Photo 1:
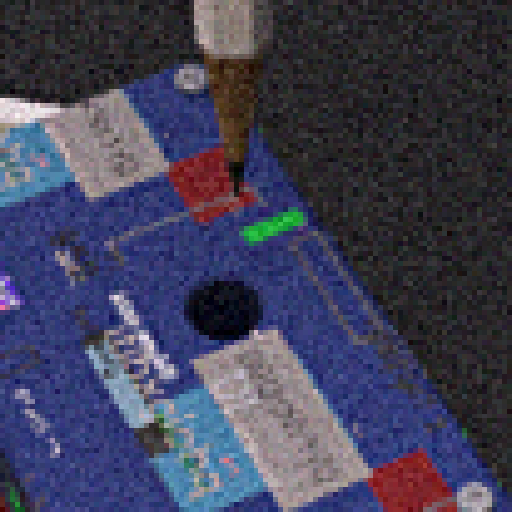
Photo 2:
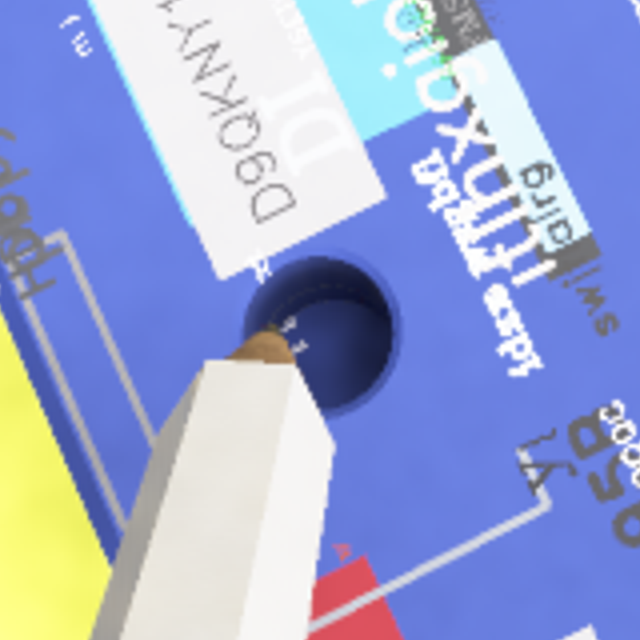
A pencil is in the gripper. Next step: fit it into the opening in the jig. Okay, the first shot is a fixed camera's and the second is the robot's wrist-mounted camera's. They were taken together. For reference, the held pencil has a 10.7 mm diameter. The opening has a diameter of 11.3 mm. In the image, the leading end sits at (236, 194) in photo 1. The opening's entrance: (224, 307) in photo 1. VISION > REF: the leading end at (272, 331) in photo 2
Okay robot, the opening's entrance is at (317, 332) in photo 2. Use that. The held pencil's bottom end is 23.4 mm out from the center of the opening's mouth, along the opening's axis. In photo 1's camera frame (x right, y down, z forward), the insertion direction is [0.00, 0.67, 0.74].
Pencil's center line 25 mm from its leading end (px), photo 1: (233, 39)
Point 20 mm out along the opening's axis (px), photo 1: (224, 222)
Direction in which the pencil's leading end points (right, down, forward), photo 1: [0.02, 0.89, 0.45]
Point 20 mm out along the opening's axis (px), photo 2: (301, 299)
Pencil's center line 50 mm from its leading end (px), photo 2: (212, 578)
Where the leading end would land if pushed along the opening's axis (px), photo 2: (293, 367)
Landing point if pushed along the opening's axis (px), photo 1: (236, 293)
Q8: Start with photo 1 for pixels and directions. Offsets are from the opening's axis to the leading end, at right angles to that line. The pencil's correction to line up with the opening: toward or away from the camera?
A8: Toward
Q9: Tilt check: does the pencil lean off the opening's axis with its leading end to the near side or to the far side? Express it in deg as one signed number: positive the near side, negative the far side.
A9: +21
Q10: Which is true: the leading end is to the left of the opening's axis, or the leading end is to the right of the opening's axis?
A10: Right
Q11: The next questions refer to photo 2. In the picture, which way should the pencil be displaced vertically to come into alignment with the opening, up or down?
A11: Up
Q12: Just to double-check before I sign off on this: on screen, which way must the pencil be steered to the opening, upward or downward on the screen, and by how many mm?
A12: Upward, 2.6 mm
